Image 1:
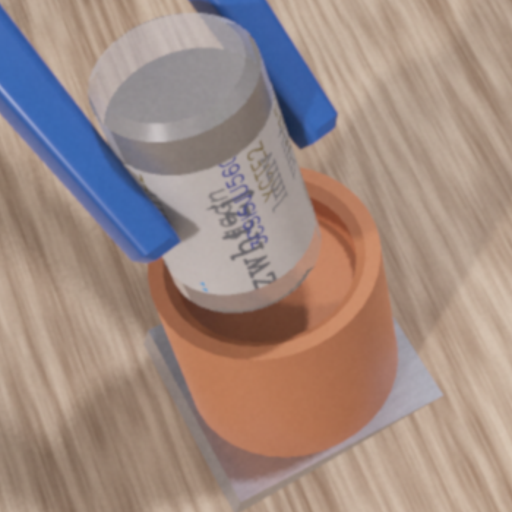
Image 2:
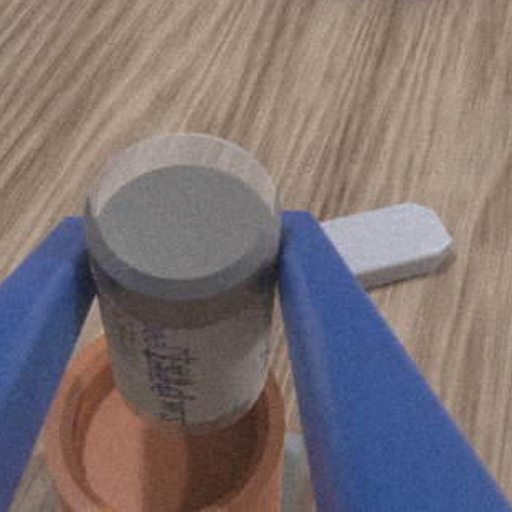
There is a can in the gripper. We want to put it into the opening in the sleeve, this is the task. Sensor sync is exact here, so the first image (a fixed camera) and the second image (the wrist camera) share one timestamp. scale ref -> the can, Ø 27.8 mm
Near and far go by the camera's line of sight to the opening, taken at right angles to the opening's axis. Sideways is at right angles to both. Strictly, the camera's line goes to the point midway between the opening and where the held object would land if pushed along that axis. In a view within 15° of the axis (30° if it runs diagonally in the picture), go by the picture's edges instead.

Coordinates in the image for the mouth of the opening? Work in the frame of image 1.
(264,258)

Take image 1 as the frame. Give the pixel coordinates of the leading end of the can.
(248,256)

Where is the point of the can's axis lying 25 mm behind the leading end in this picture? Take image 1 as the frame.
(213,170)

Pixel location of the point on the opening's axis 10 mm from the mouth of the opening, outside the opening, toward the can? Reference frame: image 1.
(256,230)

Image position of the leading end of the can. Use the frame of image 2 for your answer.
(191,362)

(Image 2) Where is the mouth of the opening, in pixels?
(164,418)

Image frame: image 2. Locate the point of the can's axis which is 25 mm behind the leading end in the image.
(187,294)

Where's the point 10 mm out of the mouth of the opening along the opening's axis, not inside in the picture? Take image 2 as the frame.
(161,390)

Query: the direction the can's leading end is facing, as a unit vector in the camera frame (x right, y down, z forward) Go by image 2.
[-0.01, 0.67, 0.74]

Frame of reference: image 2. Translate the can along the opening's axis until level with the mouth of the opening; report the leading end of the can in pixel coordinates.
(193,396)

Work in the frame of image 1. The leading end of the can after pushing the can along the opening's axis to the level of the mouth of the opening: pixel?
(258,288)

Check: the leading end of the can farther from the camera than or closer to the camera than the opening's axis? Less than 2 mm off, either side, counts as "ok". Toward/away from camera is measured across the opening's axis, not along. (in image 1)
closer

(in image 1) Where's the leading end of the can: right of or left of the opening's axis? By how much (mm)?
2.7 mm left

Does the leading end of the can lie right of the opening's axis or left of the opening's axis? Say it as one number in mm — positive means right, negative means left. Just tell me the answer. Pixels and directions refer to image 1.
-2.7

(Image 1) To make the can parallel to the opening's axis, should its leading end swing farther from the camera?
yes

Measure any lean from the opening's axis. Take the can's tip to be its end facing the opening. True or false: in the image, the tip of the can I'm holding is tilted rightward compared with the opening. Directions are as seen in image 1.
True

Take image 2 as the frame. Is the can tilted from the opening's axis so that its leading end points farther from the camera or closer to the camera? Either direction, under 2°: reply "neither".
farther

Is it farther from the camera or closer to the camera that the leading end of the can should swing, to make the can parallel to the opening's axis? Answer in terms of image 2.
closer
